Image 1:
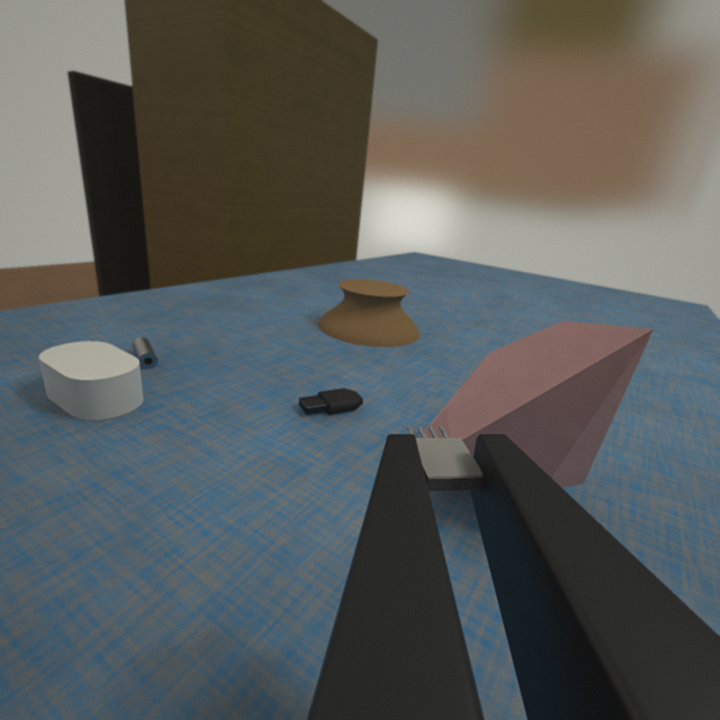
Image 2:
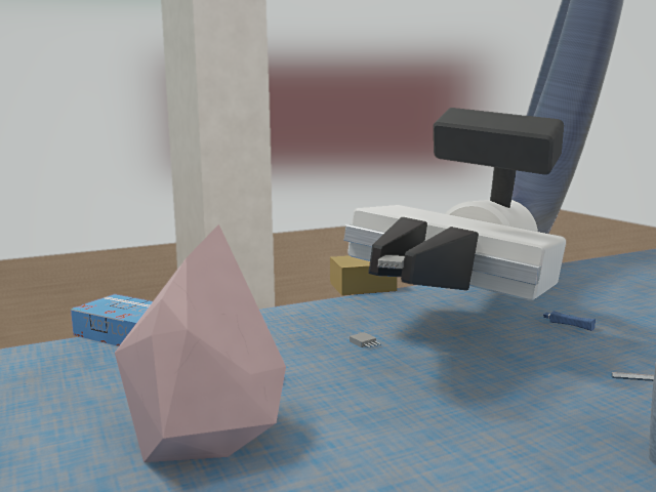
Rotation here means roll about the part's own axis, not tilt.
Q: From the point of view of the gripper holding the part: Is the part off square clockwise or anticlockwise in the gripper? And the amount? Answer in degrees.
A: 7 degrees clockwise
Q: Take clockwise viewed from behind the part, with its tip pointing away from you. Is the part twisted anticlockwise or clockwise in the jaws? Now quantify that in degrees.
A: 7 degrees clockwise
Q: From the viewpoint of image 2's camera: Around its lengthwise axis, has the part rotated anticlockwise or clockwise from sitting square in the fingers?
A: Anticlockwise
